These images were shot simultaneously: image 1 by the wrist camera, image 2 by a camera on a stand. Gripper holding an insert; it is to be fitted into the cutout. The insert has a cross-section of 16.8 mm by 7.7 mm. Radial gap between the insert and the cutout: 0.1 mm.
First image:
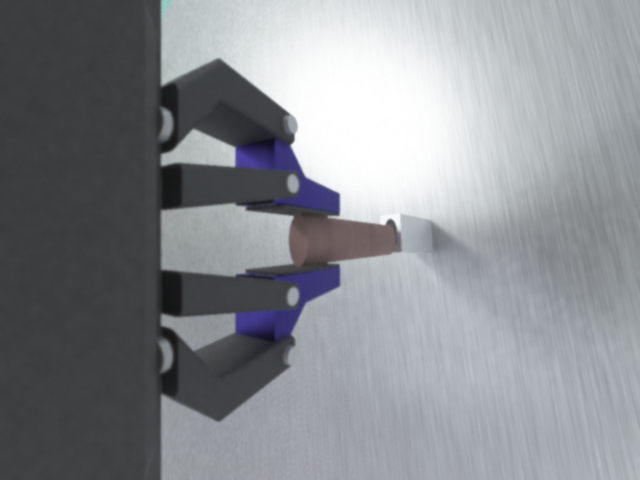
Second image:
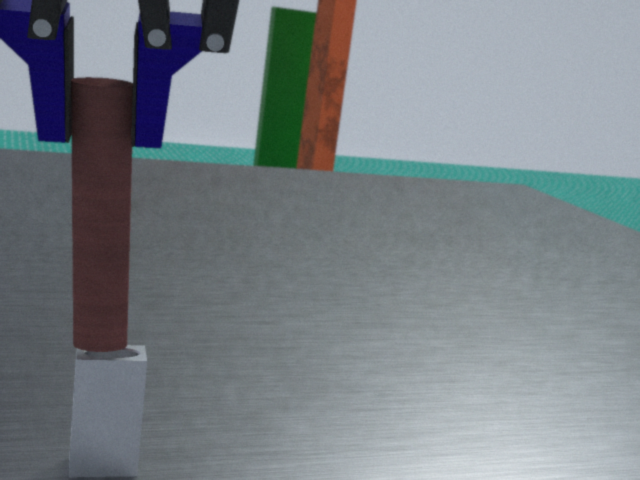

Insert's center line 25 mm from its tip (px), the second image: [100, 277]
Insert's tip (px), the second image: [100, 344]

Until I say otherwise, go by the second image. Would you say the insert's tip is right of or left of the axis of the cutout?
Left

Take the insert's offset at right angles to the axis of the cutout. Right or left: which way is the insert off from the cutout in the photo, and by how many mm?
Left, 4 mm

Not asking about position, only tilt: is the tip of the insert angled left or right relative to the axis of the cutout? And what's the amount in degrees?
3° right

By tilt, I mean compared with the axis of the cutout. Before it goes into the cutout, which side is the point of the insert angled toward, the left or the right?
It's angled toward the right.
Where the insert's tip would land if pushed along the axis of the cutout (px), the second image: [99, 352]
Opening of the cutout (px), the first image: [390, 233]

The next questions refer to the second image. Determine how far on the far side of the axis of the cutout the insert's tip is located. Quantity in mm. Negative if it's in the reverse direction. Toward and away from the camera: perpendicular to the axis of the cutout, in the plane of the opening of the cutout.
0
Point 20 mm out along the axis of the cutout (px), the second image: [116, 293]
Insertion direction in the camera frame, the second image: [-0.13, 0.96, 0.25]

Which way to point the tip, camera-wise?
Toward the camera.

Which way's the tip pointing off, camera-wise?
Away from the camera.
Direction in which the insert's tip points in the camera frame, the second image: [-0.12, 0.88, 0.45]
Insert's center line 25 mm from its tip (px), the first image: [372, 240]
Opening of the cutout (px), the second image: [111, 352]
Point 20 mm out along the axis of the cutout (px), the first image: [370, 231]

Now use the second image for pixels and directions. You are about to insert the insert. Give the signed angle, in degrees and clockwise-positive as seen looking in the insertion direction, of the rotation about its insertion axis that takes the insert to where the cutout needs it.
-5°

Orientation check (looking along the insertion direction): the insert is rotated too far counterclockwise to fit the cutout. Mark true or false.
False
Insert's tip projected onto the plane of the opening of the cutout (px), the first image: [391, 240]
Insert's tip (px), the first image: [388, 240]
